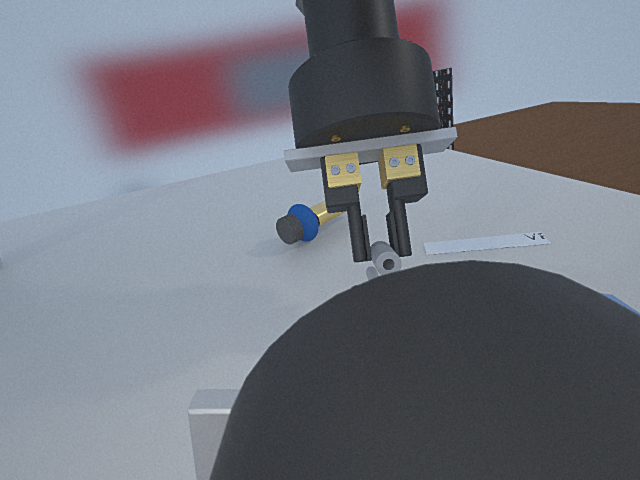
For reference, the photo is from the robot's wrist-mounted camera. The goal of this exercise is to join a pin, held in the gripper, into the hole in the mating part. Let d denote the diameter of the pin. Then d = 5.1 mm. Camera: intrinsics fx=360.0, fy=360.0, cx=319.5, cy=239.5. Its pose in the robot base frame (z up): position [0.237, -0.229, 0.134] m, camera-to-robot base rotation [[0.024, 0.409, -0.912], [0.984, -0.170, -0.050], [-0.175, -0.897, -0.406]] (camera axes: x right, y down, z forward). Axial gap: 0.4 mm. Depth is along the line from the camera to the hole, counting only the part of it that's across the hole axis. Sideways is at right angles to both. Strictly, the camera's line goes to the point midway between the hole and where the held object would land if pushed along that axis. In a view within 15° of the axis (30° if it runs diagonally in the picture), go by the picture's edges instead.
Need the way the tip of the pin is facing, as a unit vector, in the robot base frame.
[-0.96, 0.03, -0.27]
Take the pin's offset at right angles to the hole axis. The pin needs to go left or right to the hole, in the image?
Right
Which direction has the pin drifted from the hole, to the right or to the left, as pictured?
It has drifted to the left.
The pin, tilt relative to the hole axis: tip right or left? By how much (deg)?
right, 1 deg
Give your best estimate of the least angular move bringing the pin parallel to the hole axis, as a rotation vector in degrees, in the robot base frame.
[0, 2, 2]
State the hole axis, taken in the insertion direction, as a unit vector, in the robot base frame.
[-0.97, 0.00, -0.24]
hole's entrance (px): [388, 264]
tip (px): [371, 271]
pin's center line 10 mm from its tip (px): [373, 277]
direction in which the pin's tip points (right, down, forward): [0.06, -0.16, 0.99]
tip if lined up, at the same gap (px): [388, 264]
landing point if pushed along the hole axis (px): [371, 271]
